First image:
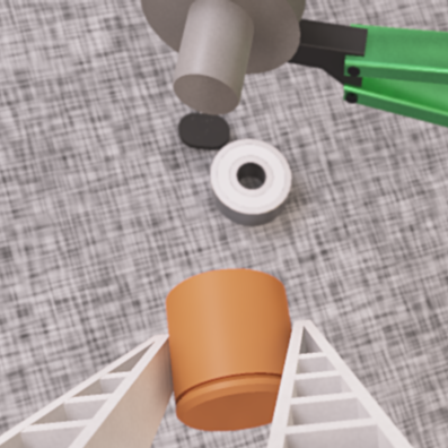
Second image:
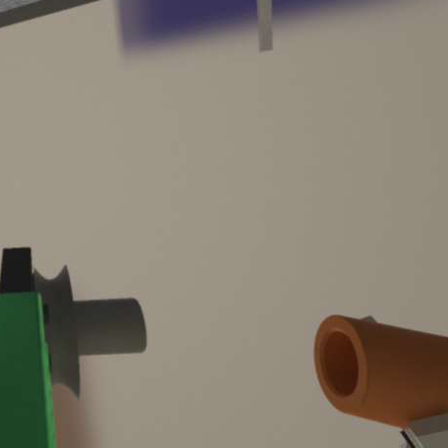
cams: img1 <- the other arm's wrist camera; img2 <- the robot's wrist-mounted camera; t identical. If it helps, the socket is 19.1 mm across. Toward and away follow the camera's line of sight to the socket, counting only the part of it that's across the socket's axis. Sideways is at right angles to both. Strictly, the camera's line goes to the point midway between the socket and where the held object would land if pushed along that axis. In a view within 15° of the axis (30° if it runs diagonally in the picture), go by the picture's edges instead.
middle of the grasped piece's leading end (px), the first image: [205, 95]
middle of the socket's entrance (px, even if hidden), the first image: [226, 297]
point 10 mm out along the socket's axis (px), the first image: [222, 262]
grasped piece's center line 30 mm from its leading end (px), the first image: [224, 8]
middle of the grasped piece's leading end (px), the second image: [138, 324]
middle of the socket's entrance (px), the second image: [337, 361]
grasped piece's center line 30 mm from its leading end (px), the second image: [57, 328]
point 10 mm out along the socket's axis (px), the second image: [302, 353]
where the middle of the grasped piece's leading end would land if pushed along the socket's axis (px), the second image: [337, 371]
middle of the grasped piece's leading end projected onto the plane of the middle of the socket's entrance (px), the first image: [232, 292]
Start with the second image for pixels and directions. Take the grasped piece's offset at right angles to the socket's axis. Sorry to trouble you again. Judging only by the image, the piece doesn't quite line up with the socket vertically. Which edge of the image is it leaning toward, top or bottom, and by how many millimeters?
Bottom, 3.0 mm
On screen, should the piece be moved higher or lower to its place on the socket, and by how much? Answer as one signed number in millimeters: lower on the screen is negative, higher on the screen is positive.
+3.0 mm
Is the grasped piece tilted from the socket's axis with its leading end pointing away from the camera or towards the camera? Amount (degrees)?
away, 9°
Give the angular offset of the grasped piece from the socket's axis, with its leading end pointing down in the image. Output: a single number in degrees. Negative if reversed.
-15
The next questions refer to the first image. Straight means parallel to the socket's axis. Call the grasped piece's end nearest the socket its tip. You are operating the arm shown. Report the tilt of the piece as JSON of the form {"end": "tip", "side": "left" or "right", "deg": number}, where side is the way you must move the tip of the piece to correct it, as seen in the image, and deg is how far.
{"end": "tip", "side": "right", "deg": 16}
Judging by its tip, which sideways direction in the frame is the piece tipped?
Left
